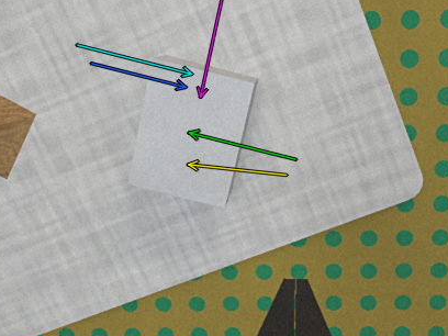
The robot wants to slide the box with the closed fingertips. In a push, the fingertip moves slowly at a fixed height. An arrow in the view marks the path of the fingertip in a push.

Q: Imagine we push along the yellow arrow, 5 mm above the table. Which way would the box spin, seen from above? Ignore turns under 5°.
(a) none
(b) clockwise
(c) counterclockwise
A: b
